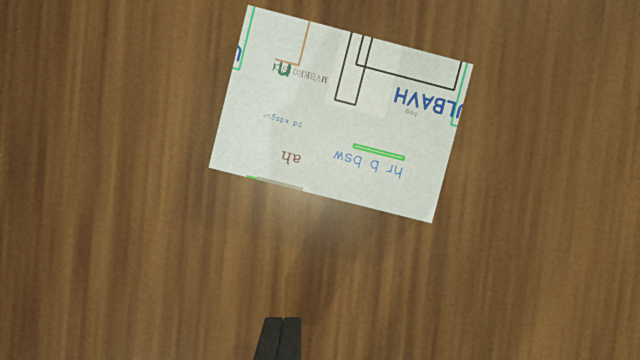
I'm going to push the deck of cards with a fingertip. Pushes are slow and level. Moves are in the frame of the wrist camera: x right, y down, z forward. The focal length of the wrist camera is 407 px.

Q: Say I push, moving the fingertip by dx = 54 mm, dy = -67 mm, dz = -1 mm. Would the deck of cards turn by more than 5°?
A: Yes.

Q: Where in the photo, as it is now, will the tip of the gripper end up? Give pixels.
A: (421, 172)

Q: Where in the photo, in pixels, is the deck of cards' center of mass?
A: (339, 118)
